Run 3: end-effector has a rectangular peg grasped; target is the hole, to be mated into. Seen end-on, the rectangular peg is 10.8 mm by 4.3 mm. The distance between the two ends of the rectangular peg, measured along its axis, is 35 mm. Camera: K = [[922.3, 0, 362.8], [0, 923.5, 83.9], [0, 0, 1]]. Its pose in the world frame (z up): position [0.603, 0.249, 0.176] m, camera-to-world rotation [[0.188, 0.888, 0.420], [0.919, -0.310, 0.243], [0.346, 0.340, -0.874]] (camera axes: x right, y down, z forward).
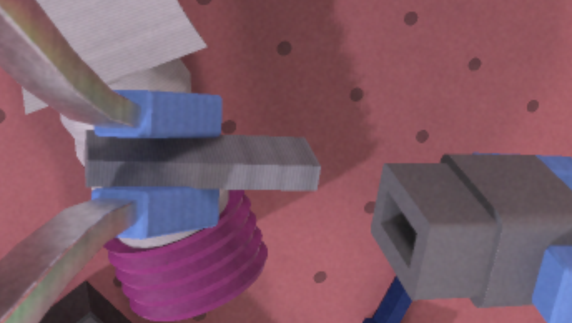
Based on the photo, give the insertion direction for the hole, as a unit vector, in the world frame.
[0.36, 0.93, 0.03]

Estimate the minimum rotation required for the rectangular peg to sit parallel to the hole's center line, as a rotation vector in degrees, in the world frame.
[-1, 1, 0]

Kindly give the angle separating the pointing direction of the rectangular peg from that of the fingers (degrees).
47.7

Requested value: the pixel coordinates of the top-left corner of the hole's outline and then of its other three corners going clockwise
(387, 190), (417, 233), (409, 269), (380, 223)

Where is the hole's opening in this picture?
(398, 228)

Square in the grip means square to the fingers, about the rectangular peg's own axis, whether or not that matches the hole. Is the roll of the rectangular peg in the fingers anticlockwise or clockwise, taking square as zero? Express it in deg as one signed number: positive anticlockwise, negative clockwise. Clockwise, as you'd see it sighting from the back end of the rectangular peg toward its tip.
-23.1

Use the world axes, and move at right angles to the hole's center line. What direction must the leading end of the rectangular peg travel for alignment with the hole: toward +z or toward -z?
+z

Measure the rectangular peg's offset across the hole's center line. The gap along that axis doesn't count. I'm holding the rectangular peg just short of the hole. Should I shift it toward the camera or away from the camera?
I should shift it toward the camera.

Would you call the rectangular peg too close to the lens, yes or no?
No

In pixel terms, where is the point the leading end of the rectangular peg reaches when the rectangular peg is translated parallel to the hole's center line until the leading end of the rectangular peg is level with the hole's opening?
(354, 163)

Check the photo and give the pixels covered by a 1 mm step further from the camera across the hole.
2.7

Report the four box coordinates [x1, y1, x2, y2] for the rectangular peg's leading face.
[301, 137, 321, 190]

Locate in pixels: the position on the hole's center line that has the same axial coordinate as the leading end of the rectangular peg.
(349, 229)

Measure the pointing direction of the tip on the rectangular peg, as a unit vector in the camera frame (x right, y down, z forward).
[0.94, 0.05, 0.33]

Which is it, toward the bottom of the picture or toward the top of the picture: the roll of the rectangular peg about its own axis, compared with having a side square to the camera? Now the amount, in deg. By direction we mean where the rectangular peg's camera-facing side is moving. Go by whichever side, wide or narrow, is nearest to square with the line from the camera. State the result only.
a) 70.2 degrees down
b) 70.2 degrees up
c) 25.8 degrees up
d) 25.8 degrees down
d

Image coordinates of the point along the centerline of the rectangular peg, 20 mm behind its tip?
(186, 160)

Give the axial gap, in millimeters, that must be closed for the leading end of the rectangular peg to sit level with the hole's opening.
7.6 mm

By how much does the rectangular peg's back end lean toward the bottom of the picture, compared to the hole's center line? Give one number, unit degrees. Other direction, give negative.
-0.9

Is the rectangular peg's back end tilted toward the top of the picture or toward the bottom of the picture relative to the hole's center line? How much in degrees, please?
0.9 degrees up

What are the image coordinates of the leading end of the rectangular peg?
(310, 163)

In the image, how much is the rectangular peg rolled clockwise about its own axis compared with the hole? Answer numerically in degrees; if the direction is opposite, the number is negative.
-1.2

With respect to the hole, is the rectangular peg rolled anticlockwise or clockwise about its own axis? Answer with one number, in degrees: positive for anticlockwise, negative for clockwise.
1.2

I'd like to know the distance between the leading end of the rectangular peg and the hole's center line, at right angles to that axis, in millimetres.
20.6
